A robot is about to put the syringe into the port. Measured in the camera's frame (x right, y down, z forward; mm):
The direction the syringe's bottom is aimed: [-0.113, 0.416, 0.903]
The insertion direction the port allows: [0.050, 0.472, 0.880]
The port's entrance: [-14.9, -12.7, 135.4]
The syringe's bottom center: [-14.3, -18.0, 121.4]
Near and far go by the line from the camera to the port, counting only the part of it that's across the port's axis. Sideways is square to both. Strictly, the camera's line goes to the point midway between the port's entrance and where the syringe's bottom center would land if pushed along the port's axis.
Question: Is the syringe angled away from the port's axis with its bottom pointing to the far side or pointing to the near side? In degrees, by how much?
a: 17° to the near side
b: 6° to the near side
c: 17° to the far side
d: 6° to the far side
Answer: d
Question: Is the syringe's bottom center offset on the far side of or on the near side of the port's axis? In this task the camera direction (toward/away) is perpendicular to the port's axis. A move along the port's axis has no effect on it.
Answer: Near side
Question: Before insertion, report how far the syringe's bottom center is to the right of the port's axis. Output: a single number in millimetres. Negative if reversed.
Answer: 0.8
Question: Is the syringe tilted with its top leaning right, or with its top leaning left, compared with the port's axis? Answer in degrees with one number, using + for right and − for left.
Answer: 8
